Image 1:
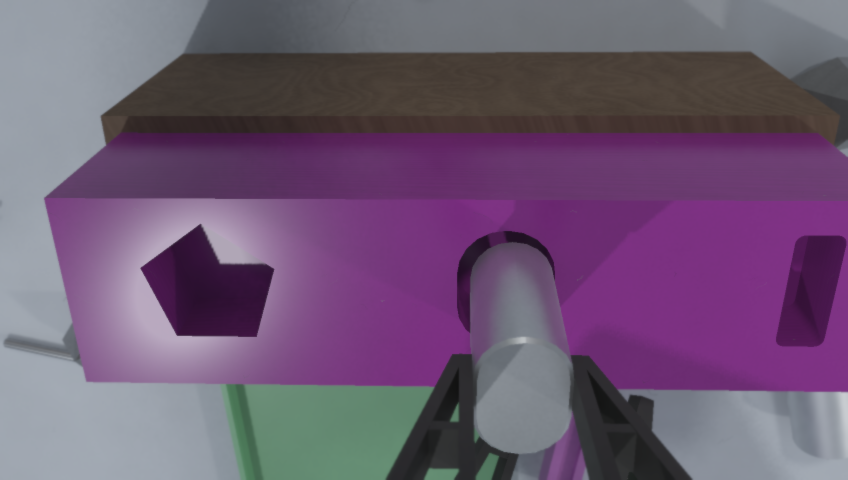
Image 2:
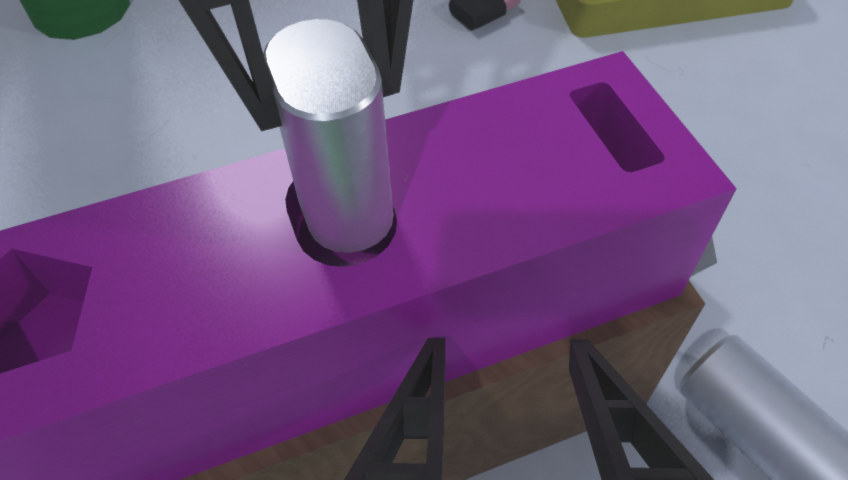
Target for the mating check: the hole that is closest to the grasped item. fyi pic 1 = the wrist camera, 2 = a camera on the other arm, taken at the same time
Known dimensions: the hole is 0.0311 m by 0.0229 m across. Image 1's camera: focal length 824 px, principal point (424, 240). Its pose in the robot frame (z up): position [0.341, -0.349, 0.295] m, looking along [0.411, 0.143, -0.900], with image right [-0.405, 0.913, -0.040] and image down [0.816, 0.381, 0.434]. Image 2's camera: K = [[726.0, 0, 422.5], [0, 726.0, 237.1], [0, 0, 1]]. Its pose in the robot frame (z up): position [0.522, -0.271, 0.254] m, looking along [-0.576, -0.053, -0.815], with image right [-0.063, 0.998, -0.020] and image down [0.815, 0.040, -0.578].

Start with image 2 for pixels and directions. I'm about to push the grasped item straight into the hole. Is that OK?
Yes. It's lined up and straight, so guide it straight in.
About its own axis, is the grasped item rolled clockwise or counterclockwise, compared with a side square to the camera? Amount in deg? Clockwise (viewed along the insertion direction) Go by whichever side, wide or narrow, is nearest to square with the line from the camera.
10° counterclockwise
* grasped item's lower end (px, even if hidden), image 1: (510, 292)
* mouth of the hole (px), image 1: (505, 290)
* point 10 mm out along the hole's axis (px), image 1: (507, 311)
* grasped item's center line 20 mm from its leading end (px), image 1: (515, 338)
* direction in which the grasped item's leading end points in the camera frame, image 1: [0.04, -0.43, 0.90]
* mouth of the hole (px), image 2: (340, 210)
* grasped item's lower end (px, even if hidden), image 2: (345, 205)
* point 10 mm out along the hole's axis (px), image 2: (335, 182)
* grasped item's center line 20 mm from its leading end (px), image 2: (334, 145)
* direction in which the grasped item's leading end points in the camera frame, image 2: [0.02, 0.58, 0.82]
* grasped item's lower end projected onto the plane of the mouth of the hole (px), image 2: (345, 208)
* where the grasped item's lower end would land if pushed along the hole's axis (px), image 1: (510, 290)
